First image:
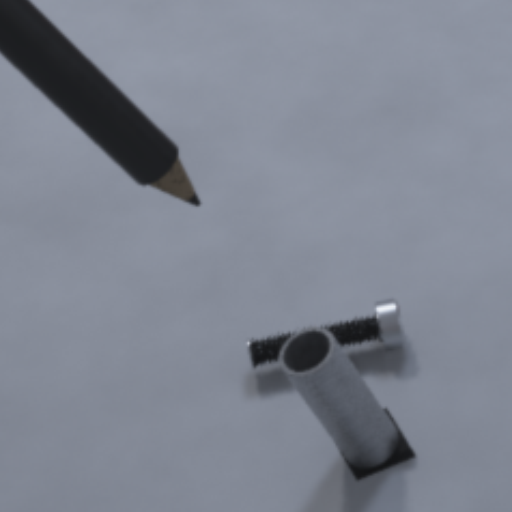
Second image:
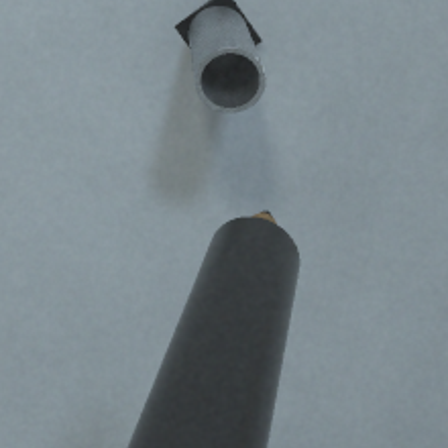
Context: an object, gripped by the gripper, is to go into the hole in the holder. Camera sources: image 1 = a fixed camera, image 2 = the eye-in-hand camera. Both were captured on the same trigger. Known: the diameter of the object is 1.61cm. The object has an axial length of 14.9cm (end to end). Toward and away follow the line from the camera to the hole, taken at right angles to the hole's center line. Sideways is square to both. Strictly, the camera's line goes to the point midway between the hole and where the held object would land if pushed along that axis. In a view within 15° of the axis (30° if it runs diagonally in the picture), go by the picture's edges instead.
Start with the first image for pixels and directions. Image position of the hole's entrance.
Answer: [306, 351]
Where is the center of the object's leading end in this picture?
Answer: [198, 204]
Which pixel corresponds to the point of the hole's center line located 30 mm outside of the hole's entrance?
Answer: [268, 296]
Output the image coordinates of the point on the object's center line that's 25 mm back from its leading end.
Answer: [144, 152]
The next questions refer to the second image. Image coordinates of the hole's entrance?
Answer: [230, 80]
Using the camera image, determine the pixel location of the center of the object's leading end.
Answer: [266, 214]
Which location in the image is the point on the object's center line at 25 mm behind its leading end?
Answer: [249, 271]
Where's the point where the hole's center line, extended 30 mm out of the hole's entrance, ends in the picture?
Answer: [239, 115]
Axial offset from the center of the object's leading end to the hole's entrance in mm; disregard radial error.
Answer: 80.7 mm
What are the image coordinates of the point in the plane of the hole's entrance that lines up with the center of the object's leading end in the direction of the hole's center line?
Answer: [233, 92]
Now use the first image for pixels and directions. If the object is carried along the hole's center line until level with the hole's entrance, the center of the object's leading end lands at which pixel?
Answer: [307, 359]
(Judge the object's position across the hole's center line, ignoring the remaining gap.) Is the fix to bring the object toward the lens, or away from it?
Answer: Away from the lens, 3.4 mm.
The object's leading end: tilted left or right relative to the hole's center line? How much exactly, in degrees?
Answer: 9° right
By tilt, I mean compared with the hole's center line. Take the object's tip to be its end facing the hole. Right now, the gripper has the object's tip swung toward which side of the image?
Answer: Right
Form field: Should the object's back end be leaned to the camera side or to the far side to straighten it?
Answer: The back end should be leaned 9° to the camera side.
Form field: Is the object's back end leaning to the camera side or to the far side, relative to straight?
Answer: The back end leans 9° to the far side.
